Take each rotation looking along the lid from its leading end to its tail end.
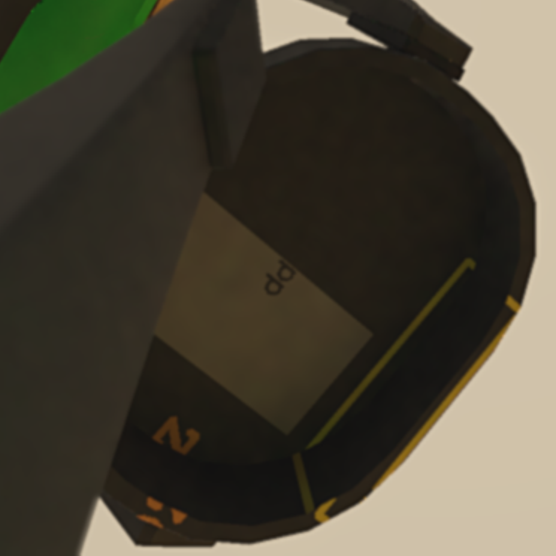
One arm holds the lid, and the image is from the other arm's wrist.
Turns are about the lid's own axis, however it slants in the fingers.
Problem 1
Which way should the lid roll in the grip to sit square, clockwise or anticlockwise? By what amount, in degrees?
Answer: 15.3 degrees anticlockwise
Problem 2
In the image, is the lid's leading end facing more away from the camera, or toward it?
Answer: Toward
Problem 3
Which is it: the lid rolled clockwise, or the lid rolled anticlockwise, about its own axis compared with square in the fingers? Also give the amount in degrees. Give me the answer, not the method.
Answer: 15.3 degrees clockwise
